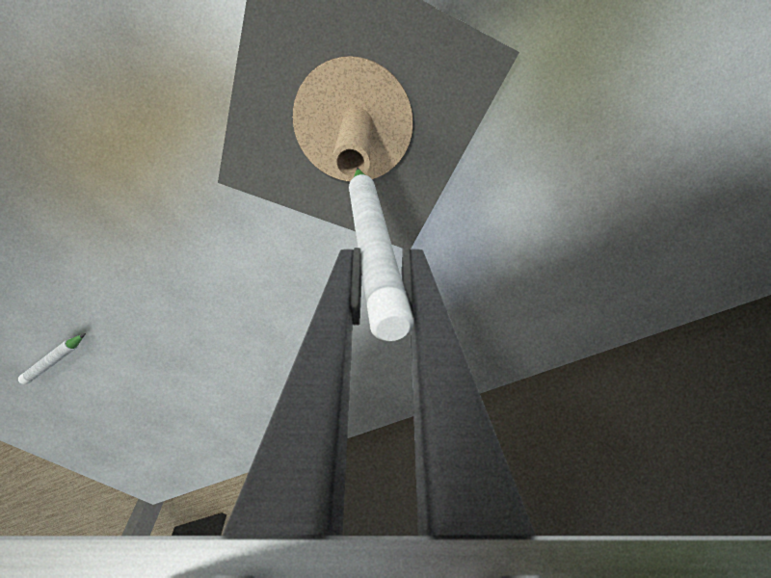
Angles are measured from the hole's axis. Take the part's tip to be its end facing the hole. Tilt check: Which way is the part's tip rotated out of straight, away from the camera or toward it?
The tip is rotated 3.9° away from the camera.
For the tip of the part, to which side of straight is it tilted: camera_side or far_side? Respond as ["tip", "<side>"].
["tip", "far_side"]
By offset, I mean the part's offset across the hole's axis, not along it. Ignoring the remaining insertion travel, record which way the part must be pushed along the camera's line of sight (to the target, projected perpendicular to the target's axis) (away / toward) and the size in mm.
Toward, 1.2 mm
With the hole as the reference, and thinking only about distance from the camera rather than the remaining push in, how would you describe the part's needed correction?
Closer to the camera
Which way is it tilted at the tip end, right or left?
left
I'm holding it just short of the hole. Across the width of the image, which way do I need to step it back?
To the left.
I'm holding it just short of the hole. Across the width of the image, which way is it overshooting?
To the right.
